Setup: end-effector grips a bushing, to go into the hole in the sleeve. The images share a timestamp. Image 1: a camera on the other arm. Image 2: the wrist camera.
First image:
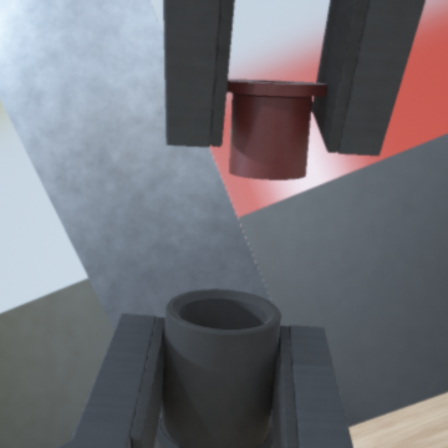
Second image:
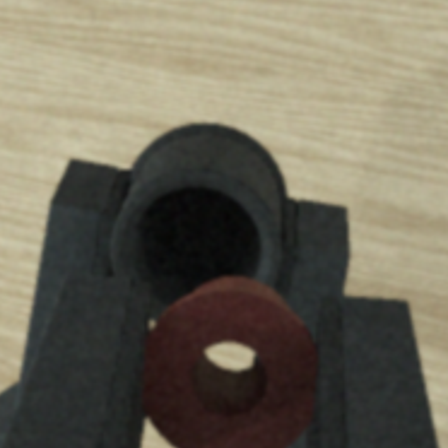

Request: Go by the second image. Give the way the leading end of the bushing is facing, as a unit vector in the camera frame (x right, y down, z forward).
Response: [0.05, -0.21, 0.98]

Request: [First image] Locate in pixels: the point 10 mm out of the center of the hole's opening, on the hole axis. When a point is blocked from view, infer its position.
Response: (226, 264)

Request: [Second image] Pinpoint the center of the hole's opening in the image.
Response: (195, 252)

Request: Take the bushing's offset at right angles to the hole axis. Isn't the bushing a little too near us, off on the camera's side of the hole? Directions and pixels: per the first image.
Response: Yes

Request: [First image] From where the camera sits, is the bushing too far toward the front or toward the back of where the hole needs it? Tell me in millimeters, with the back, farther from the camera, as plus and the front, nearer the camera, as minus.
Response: -1.4 mm

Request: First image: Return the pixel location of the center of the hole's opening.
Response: (223, 308)

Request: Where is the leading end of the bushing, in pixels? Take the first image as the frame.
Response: (267, 173)

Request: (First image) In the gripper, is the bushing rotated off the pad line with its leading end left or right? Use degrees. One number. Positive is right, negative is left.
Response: 1

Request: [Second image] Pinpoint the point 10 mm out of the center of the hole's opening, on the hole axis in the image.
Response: (192, 271)

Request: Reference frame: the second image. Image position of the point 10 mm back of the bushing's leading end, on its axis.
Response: (231, 360)

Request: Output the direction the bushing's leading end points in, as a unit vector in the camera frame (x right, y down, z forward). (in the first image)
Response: [-0.04, 0.94, 0.34]

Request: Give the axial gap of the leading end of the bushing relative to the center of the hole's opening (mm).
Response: 29.9

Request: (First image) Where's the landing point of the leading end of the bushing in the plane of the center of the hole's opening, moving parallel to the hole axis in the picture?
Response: (255, 313)

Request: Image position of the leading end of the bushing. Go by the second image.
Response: (235, 336)

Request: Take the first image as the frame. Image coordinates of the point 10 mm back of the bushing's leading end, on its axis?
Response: (270, 121)

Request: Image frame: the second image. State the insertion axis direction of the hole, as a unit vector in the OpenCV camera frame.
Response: [0.04, -0.25, 0.97]

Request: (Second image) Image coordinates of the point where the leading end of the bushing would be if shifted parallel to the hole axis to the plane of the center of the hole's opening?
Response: (239, 271)

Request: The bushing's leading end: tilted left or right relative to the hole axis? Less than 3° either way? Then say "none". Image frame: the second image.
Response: none
